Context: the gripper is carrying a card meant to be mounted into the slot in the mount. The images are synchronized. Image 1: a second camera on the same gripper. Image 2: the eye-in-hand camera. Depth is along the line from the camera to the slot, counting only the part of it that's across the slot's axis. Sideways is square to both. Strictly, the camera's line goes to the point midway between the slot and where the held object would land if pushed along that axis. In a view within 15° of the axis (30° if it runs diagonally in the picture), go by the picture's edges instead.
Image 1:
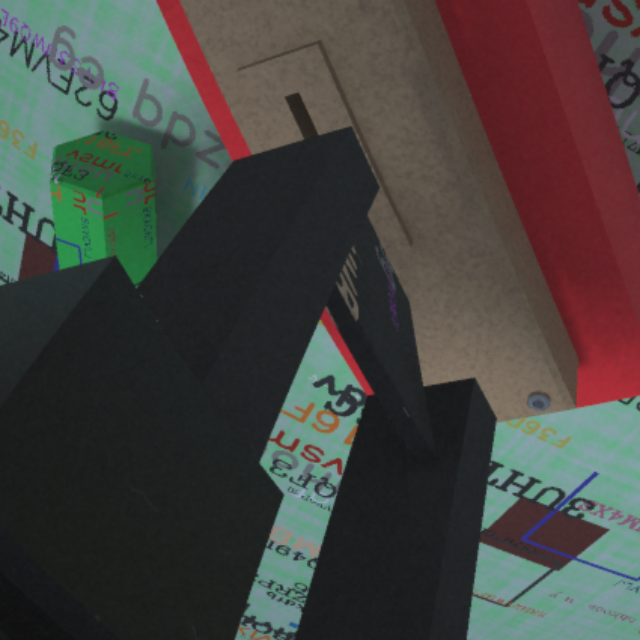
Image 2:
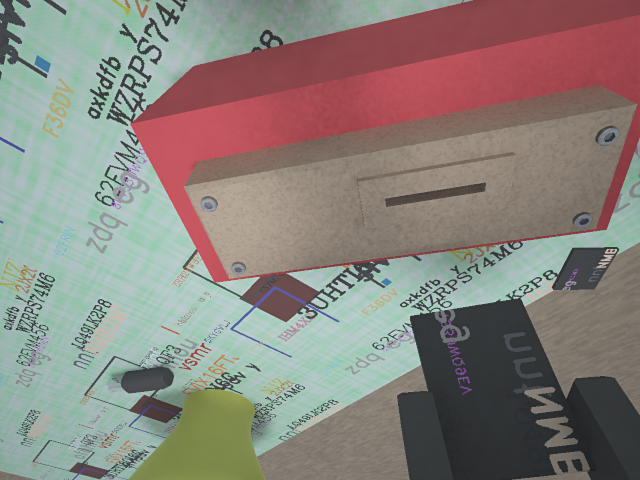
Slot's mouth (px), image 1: (324, 163)
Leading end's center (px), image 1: (364, 226)
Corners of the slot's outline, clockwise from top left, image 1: (284, 96), (298, 92), (362, 225), (348, 228)
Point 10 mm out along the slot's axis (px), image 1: (304, 196)
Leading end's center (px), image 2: (463, 308)
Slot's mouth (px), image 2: (434, 195)
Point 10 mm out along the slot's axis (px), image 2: (444, 218)
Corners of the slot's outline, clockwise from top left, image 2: (385, 198), (486, 182), (485, 191), (385, 207)
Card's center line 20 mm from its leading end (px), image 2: (496, 404)
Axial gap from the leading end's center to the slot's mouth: 24.7 mm
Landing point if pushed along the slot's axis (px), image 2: (437, 239)
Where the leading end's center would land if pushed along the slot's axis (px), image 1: (406, 136)
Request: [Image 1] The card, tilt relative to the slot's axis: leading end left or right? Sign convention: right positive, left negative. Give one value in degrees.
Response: -9
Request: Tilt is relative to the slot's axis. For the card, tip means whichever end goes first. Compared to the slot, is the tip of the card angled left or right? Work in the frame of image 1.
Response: Left.
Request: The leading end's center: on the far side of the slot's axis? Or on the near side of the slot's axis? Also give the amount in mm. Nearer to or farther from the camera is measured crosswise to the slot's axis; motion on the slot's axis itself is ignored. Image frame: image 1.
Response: 11.6 mm to the near side
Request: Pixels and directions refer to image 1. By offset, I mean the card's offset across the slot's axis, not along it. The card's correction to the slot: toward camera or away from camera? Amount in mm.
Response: Away from camera, 11.6 mm.
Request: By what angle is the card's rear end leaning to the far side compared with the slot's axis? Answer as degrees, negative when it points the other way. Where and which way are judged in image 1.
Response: -16
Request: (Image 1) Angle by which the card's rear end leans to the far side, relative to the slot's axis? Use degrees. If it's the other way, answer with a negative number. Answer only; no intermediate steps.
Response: -16
